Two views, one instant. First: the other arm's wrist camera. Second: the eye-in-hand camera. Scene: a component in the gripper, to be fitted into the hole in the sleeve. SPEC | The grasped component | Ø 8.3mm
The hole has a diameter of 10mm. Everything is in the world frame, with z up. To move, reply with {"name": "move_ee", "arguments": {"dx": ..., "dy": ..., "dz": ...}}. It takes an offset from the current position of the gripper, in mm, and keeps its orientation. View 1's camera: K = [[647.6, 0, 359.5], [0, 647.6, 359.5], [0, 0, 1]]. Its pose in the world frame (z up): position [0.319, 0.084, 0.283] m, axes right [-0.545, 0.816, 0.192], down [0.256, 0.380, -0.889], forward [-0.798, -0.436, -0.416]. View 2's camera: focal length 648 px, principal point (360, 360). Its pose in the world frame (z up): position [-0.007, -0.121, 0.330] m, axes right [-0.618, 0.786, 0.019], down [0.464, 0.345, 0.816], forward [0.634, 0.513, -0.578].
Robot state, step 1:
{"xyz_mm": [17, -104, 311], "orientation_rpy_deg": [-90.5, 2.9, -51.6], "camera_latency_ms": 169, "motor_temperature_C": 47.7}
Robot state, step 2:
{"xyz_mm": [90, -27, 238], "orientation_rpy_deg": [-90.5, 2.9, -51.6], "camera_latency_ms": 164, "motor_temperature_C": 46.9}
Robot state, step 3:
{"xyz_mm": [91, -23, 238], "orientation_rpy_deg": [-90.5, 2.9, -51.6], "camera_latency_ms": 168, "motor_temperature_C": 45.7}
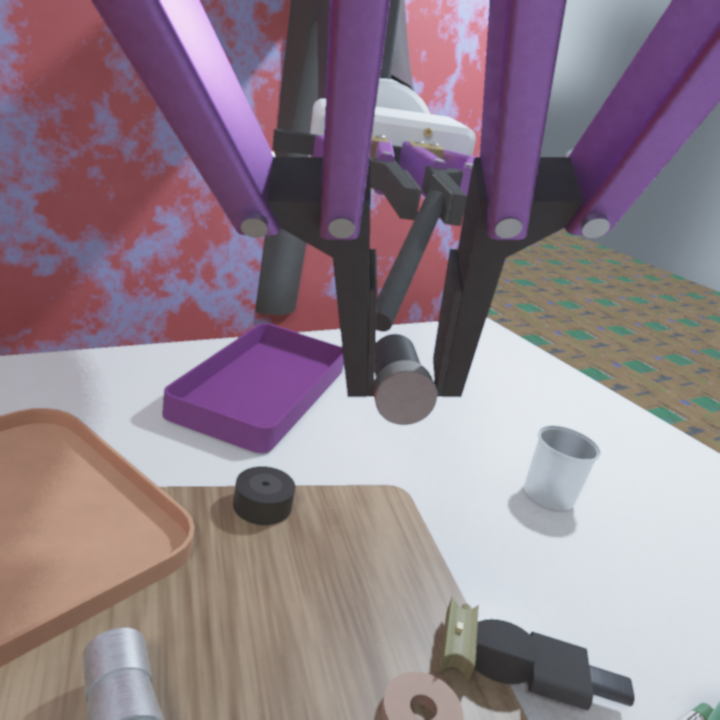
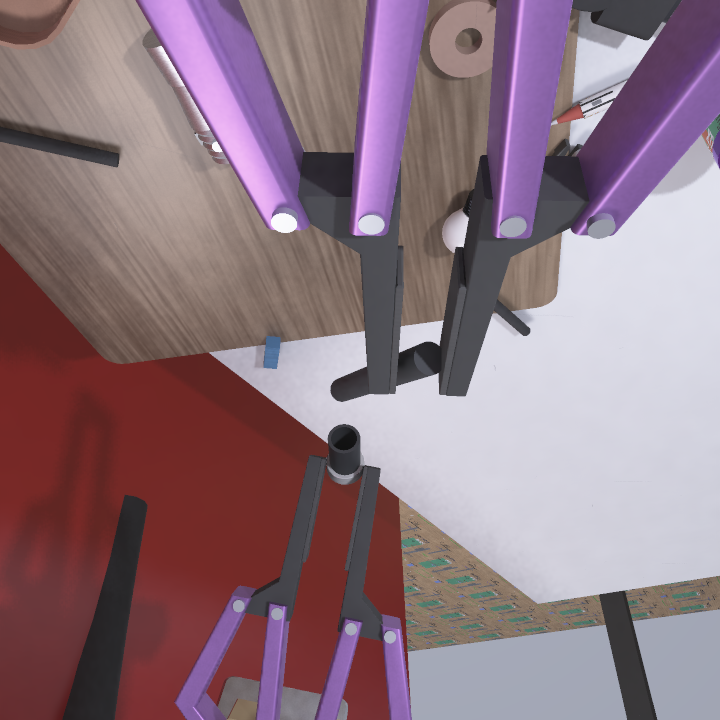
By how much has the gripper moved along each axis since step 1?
[74, 81, -73]
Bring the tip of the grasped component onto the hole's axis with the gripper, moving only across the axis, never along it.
{"name": "move_ee", "arguments": {"dx": 0, "dy": 0, "dz": 3}}
